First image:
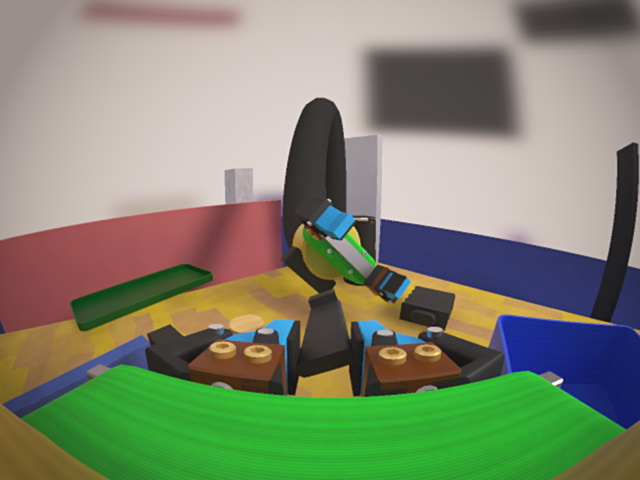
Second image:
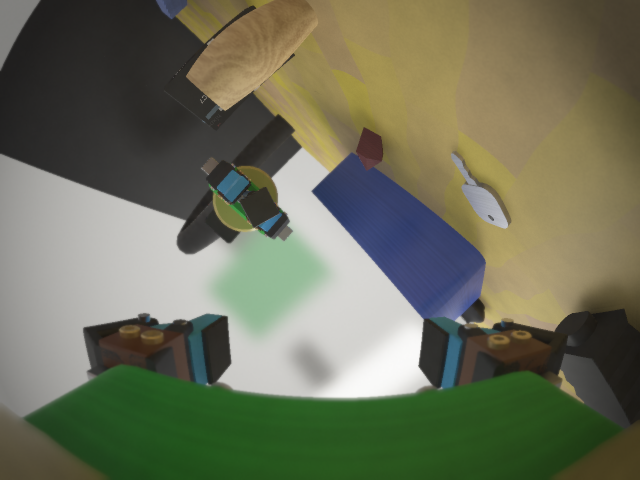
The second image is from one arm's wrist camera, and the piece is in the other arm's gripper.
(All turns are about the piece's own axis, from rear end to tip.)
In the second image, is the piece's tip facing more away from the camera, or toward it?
toward

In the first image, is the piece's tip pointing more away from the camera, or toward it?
away

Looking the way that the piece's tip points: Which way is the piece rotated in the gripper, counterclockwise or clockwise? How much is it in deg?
counterclockwise, 20°

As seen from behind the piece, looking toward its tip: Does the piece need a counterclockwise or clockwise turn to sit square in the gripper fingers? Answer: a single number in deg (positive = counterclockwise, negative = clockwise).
-20
